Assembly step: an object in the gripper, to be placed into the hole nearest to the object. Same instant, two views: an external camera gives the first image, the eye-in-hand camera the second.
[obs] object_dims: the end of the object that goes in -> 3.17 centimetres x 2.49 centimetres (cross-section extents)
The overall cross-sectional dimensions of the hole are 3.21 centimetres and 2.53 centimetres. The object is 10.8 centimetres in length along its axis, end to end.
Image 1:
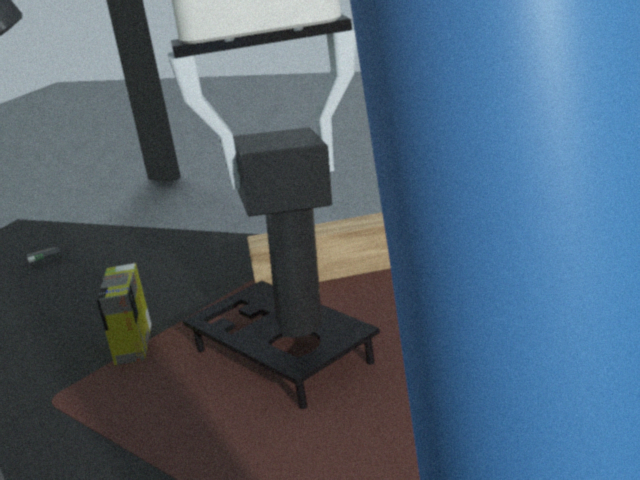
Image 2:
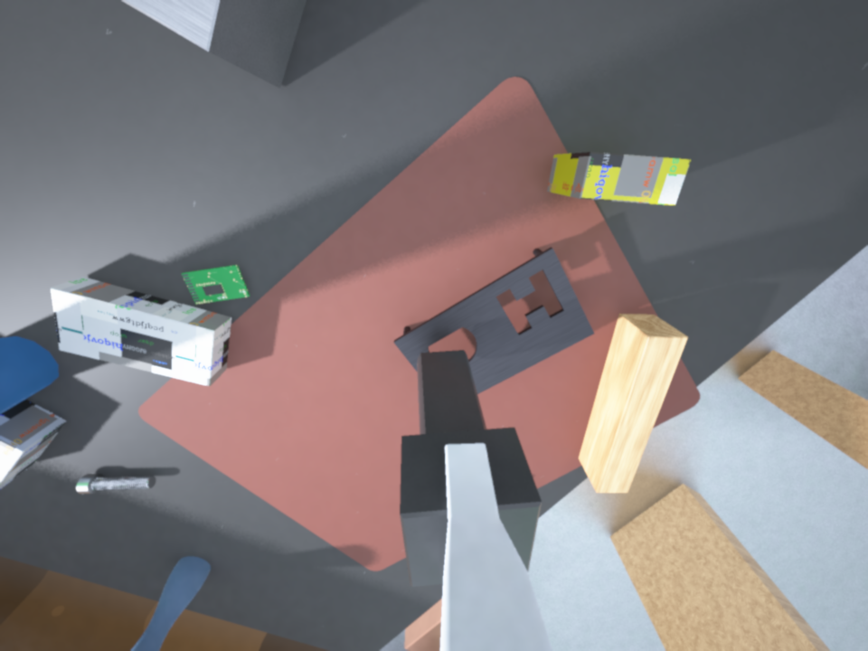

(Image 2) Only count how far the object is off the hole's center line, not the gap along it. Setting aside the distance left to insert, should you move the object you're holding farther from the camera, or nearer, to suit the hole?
Nearer

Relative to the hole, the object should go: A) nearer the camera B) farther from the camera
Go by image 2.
A

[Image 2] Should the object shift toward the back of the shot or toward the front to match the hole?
Toward the front

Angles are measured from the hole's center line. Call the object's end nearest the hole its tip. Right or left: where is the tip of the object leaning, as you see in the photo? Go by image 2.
left

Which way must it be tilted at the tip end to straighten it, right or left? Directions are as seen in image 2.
right

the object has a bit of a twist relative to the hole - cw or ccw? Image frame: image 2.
cw

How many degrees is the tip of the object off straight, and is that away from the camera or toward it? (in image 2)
4.3°, toward the camera

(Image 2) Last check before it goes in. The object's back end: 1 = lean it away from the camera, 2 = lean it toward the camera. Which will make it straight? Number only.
2

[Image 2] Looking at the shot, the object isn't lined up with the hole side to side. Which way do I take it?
Right
